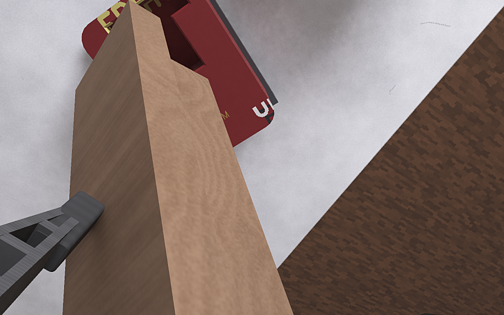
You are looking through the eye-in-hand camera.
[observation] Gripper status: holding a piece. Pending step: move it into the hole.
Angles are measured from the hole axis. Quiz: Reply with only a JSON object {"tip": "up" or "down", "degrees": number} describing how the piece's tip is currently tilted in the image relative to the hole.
{"tip": "up", "degrees": 21}

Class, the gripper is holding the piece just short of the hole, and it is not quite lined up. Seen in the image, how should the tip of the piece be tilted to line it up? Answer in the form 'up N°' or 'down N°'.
down 21°

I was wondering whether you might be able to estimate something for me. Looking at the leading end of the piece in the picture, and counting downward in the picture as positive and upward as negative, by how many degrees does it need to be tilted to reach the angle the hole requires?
+21°

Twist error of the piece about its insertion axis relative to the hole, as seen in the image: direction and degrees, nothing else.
counterclockwise 20°

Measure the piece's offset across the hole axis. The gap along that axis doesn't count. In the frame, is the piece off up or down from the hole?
down

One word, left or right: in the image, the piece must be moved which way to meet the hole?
left

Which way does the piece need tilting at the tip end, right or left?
Right
